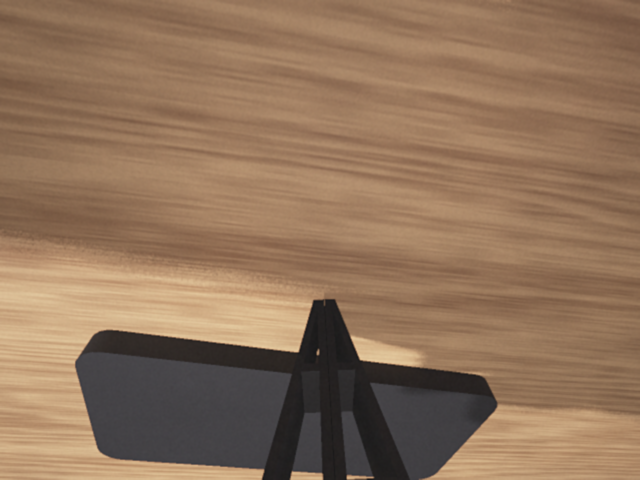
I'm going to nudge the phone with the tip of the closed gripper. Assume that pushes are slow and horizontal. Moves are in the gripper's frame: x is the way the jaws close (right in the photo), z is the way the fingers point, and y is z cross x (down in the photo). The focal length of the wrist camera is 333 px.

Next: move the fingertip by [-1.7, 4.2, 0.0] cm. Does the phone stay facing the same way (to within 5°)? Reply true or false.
false
